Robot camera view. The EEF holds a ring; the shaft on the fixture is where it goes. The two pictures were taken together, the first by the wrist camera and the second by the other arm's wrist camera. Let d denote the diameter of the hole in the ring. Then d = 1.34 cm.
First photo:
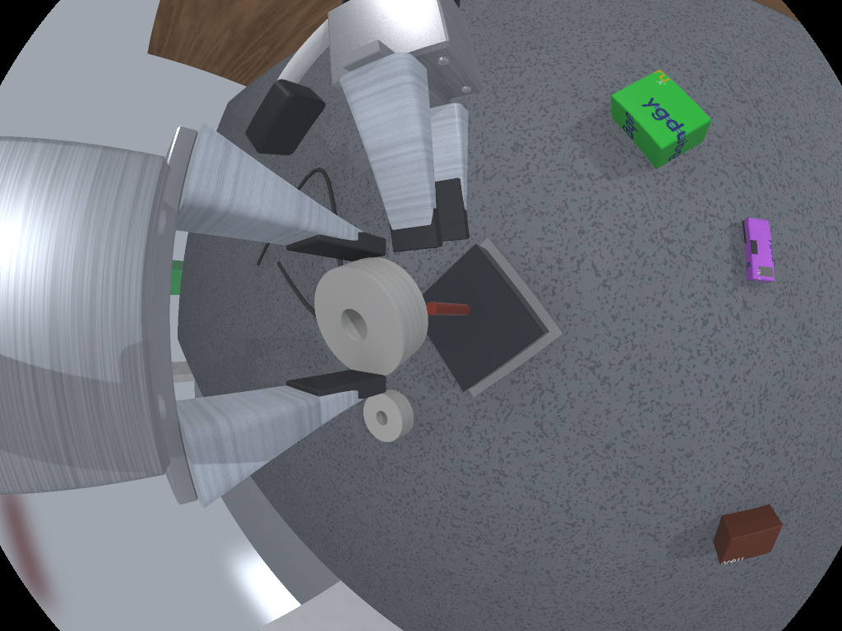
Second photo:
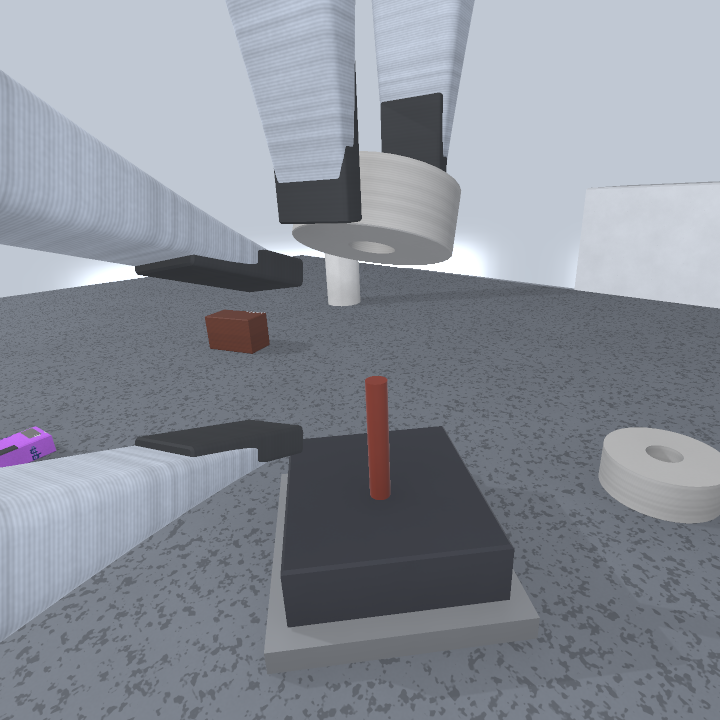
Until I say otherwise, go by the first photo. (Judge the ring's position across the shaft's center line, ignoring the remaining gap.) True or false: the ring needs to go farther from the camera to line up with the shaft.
True

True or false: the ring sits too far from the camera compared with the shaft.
False

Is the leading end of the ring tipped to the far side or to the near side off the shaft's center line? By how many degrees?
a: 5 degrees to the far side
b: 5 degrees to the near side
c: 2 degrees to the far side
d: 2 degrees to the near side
c

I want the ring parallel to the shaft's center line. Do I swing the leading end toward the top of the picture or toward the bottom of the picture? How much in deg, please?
down, 21 degrees

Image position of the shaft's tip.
[431, 308]

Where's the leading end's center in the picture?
[381, 309]

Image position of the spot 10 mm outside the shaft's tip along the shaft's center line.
[420, 308]

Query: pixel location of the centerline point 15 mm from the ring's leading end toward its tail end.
[357, 323]

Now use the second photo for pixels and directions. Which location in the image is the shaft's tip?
[376, 380]

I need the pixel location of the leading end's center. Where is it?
[371, 247]

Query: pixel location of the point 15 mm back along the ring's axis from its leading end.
[378, 194]

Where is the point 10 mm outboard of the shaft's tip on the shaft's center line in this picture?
[375, 349]

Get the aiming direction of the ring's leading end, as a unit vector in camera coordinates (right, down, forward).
[-0.14, 0.99, 0.02]

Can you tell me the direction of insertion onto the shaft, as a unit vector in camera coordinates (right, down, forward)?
[0.05, 0.94, 0.34]

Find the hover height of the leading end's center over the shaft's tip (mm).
40.1 mm

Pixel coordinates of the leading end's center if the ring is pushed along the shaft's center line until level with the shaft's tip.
[376, 378]

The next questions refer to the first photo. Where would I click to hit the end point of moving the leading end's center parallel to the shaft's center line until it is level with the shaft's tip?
[432, 311]

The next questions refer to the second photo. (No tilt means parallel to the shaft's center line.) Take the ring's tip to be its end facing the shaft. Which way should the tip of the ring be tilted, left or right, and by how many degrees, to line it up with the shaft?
Right, 10 degrees

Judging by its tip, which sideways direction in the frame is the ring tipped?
Left
